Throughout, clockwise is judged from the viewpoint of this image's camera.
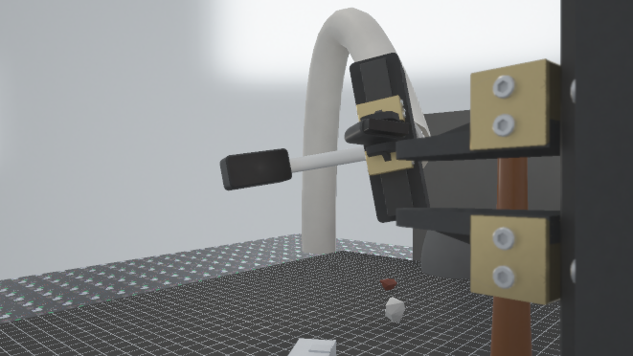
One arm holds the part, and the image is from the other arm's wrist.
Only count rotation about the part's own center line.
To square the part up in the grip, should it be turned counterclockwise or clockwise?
counterclockwise
